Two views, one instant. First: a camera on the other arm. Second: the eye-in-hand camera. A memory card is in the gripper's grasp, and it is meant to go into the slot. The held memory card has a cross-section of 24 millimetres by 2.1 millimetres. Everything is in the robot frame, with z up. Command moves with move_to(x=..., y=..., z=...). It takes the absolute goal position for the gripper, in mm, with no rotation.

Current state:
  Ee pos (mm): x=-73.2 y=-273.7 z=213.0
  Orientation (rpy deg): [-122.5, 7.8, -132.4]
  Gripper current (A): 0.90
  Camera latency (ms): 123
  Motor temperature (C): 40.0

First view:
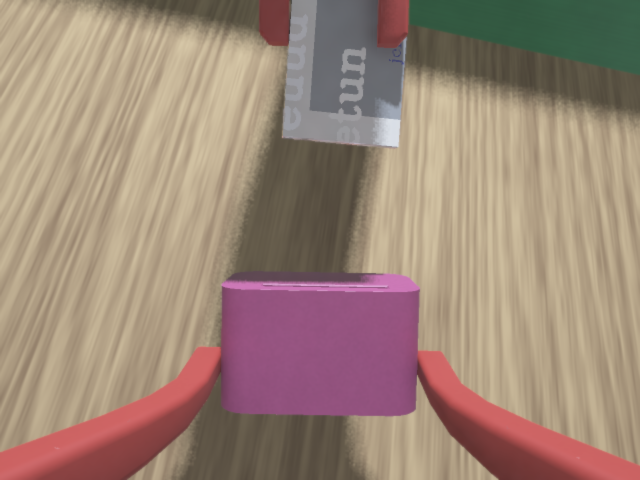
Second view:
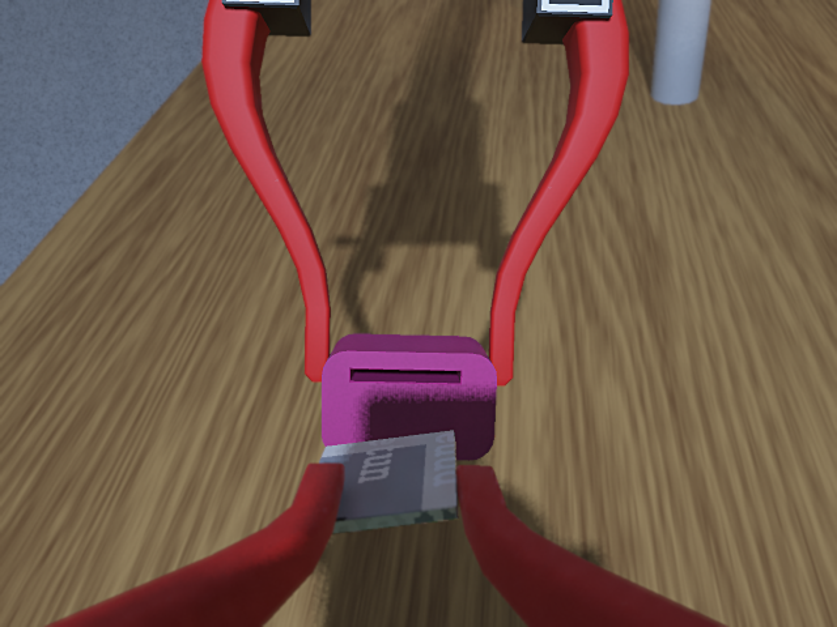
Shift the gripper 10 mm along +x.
move_to(x=-63.2, y=-273.7, z=213.0)
